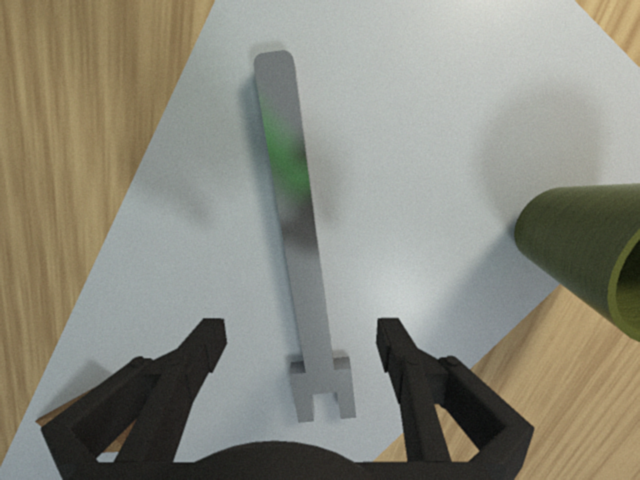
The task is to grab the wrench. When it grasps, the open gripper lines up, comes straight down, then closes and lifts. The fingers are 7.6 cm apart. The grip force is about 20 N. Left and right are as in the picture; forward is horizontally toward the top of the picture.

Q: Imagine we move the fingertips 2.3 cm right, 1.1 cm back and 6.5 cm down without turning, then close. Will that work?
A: Yes

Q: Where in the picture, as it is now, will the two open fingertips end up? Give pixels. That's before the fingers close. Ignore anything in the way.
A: (287, 289) and (388, 288)

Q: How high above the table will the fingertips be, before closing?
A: 0.6 cm

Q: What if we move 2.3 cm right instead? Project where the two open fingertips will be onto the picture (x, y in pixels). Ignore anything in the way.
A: (272, 330) and (422, 330)

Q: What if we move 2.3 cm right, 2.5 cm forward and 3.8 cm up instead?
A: (247, 339) and (470, 338)

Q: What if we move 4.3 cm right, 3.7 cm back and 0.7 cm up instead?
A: (311, 398) and (456, 398)

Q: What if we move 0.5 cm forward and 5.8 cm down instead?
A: (253, 273) and (360, 273)
